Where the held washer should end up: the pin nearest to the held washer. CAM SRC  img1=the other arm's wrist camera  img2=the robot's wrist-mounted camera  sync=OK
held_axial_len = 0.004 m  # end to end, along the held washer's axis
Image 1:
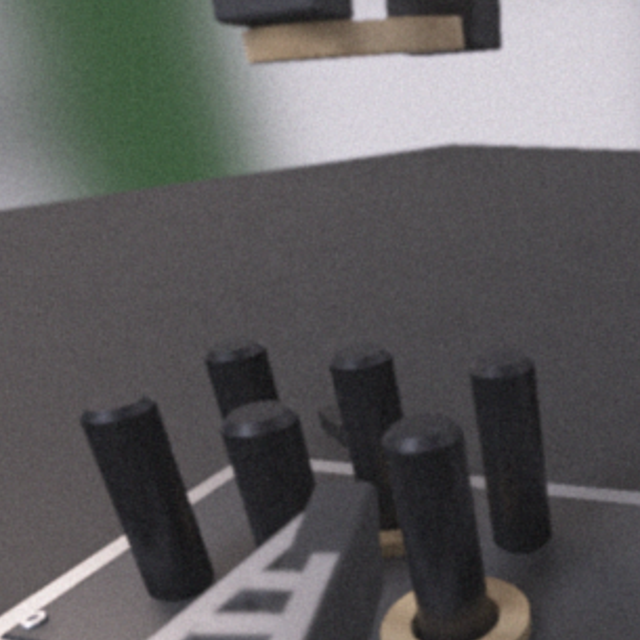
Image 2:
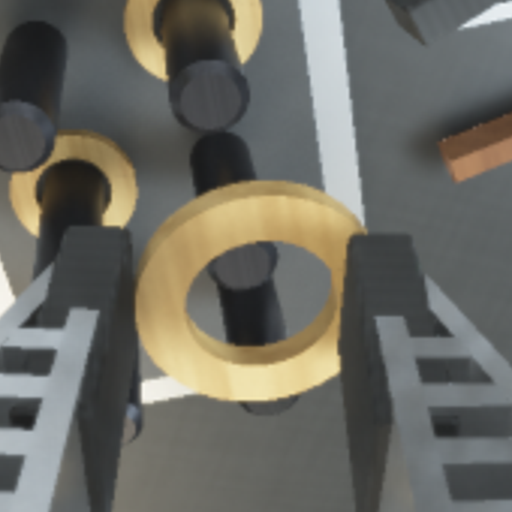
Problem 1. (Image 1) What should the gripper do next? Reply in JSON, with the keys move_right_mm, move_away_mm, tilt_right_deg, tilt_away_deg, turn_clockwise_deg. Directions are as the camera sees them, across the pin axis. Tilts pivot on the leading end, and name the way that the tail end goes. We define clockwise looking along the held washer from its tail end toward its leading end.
{"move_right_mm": -0.6, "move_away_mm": 1.3, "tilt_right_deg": 0, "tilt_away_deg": 0, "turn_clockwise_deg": 0}
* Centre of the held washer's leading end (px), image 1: (359, 56)
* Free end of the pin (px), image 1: (421, 425)
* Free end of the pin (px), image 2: (210, 101)
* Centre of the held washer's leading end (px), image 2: (257, 287)
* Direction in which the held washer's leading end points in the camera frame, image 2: [-0.19, -0.50, 0.84]
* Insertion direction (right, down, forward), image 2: [-0.18, -0.51, 0.84]
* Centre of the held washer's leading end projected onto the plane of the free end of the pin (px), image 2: (213, 95)
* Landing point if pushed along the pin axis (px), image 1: (424, 427)
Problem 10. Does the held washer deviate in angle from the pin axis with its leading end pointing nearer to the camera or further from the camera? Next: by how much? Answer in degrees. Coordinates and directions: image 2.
0 deg
